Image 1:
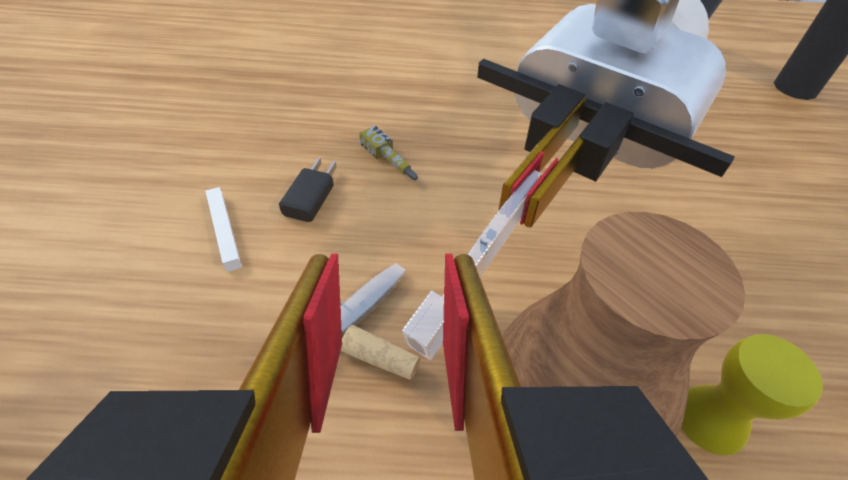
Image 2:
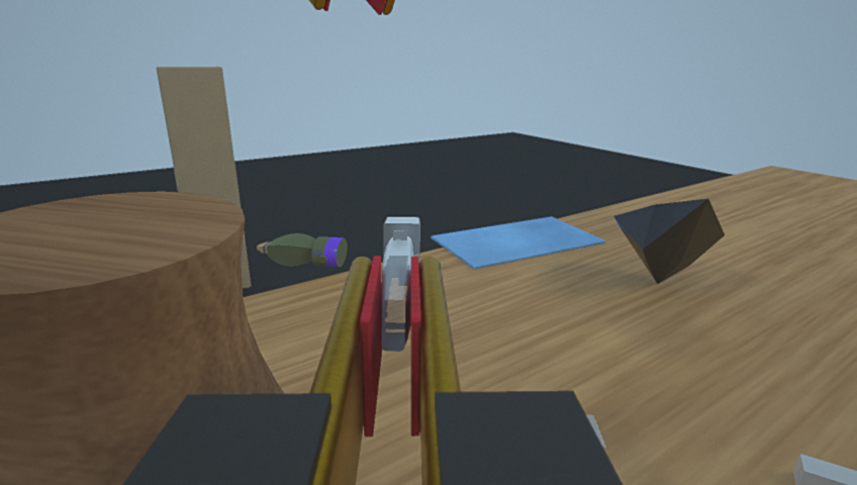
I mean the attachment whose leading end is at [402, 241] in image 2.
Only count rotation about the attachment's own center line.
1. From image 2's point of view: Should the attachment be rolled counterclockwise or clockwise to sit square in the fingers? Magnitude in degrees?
Counterclockwise, 1°
